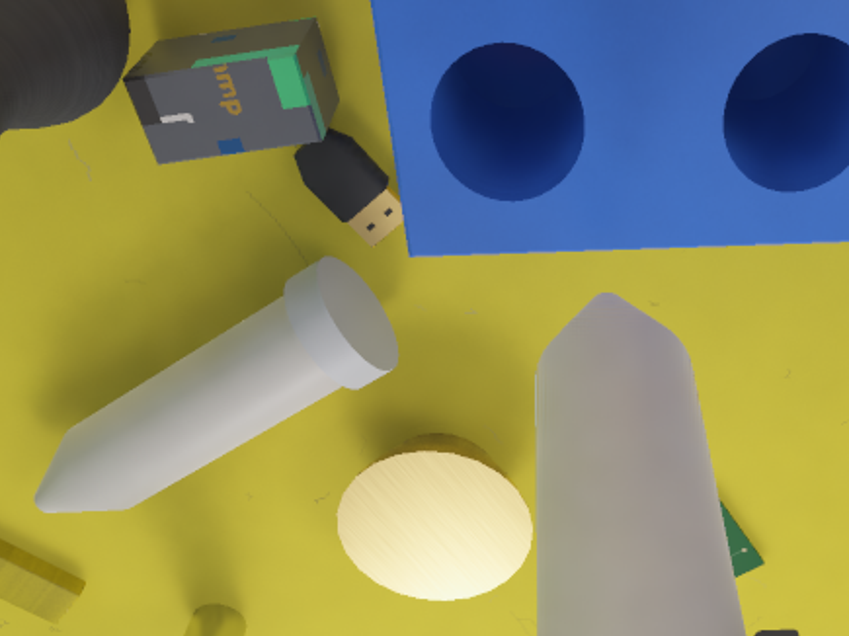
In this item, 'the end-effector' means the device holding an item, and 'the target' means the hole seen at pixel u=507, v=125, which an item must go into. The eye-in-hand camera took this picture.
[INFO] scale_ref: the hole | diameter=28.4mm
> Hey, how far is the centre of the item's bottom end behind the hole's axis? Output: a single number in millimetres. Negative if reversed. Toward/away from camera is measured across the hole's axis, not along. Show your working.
Leading end at [606, 308], hole at [507, 125]
Gap along the axis ≈ 19.7 mm
Pushed straight in, it lands at [602, 261]
Its miss has a component of 136.1 px away from the viewer
Scale that way ≈ 5.09 px/mm
Offset = 136.1 / 5.09 = 26.7 mm
Answer: 26.7

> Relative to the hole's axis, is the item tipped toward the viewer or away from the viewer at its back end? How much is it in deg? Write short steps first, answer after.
Leading end at [606, 308]
50 mm back along its center line: [623, 477]
If it were straight, that would be at [620, 466]
The difference has a component of 10.7 px away from the viewer
At about 5.24 px/mm, that's 10.7 / 5.24 = 2.0 mm
Its back end leans asin(2.0 / 50) = 2° that way, so its leading end points toward the viewer
Answer: 2° away

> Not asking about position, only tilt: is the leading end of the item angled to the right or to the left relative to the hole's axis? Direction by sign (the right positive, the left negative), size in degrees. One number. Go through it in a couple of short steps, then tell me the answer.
Leading end at [606, 308]
50 mm back along its center line: [623, 477]
If it were straight, that would be at [620, 466]
The difference has a component of 3.4 px to the right
At about 6.49 px/mm, that's 3.4 / 6.49 = 0.5 mm
Its back end leans asin(0.5 / 50) = 1° that way, so its leading end points to the left
Answer: -1

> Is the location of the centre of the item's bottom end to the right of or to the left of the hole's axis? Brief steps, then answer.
Leading end at [606, 308], hole at [507, 125]
Gap along the axis ≈ 19.7 mm
Pushed straight in, it lands at [602, 261]
Its miss has a component of 91.1 px to the right
Scale that way ≈ 5.17 px/mm
Offset = 91.1 / 5.17 = 17.6 mm
Answer: Right

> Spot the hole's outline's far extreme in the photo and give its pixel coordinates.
[511, 201]

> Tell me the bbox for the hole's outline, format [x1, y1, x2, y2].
[430, 42, 584, 201]

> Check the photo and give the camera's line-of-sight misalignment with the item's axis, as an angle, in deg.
30

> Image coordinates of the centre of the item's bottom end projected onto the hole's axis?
[504, 166]
